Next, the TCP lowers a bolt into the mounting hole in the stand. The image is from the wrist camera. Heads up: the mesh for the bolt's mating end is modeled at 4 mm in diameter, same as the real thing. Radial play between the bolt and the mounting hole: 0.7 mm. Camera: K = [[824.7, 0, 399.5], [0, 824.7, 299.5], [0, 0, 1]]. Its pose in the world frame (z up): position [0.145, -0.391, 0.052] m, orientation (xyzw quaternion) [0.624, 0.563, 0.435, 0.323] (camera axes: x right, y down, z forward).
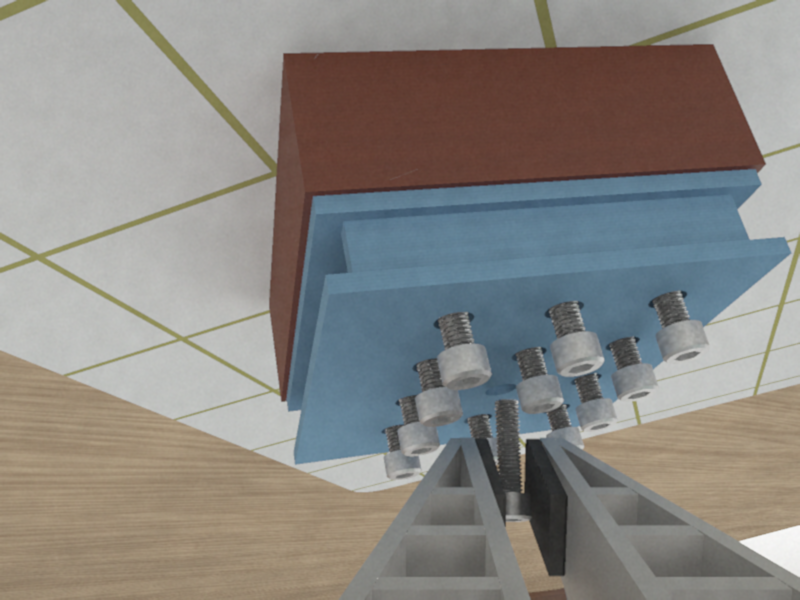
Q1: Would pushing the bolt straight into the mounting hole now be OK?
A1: No. Swing the bolt's rear end 11° to the right, pivoting on its tip. Then guide it straight in.
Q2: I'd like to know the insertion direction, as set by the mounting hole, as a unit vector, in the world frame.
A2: [0.00, 0.00, -1.00]
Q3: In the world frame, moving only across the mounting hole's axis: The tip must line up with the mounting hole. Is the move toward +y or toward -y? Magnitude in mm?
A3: -y, 0.3 mm
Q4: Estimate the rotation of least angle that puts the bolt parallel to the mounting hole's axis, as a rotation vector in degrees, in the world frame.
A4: [-10, -4, 0]
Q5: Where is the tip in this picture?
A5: (506, 401)
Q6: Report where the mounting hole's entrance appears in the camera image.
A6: (501, 389)
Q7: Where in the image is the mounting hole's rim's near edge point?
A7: (499, 385)
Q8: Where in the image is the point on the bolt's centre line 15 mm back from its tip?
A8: (510, 494)
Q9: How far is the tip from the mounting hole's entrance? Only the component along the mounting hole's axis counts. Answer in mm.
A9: 2.2 mm
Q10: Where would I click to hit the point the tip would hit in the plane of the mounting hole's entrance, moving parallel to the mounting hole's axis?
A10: (503, 388)
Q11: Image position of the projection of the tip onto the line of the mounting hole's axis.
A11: (504, 402)
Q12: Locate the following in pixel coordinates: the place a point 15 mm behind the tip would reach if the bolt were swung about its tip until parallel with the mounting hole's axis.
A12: (528, 492)
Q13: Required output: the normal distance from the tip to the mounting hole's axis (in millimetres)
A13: 0.5 mm
